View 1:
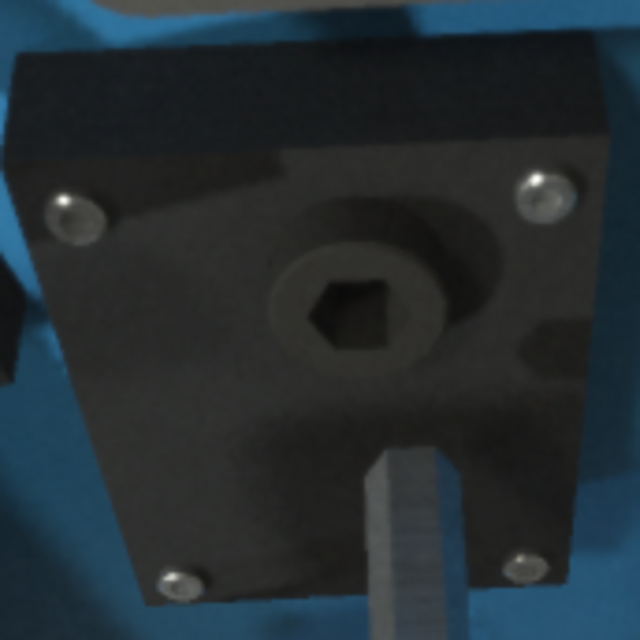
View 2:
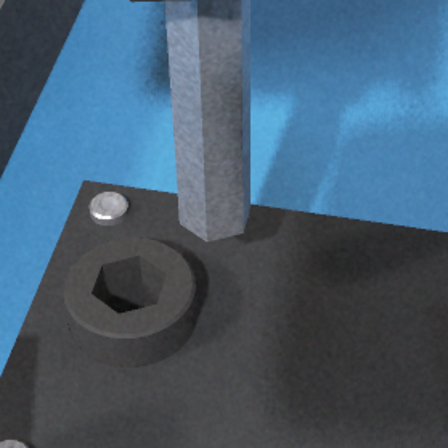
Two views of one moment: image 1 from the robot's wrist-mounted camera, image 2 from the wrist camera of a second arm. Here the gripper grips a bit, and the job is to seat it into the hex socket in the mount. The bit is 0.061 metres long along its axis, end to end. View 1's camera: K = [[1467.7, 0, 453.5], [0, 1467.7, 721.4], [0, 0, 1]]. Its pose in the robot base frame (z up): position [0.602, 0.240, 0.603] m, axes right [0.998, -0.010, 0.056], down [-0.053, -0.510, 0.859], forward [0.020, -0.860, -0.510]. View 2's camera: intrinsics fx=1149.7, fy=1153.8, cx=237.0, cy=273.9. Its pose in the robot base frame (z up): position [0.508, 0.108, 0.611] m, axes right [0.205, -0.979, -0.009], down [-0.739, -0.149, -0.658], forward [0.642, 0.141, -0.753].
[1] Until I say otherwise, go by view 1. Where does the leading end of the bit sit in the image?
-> (411, 470)
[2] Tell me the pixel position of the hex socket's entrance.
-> (359, 315)
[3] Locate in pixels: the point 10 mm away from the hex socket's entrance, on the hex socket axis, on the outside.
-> (362, 396)
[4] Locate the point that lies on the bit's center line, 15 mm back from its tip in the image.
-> (418, 598)
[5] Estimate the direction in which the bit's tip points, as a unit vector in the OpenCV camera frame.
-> [-0.06, -0.86, 0.51]
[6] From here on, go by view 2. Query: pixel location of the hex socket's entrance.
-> (129, 284)
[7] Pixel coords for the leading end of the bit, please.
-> (215, 218)
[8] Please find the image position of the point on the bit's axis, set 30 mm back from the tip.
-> (208, 13)
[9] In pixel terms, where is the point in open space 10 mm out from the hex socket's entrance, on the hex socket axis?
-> (122, 229)
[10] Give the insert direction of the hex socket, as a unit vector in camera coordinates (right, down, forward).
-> [0.01, 0.66, 0.75]
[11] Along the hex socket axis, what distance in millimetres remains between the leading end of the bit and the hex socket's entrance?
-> 9.9 mm
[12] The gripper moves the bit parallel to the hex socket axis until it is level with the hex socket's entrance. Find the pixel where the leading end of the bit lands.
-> (217, 272)
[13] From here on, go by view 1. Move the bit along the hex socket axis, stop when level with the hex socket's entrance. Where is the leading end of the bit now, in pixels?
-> (407, 393)
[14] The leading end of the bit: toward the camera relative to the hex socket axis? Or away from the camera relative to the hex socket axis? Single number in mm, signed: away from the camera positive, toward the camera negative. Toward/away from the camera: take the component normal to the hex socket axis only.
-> 10.4
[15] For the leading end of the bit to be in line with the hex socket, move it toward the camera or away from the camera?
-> toward
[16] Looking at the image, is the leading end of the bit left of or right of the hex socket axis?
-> right
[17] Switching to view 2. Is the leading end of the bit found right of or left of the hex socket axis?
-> right
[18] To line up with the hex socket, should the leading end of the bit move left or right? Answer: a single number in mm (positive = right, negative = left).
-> -11.3
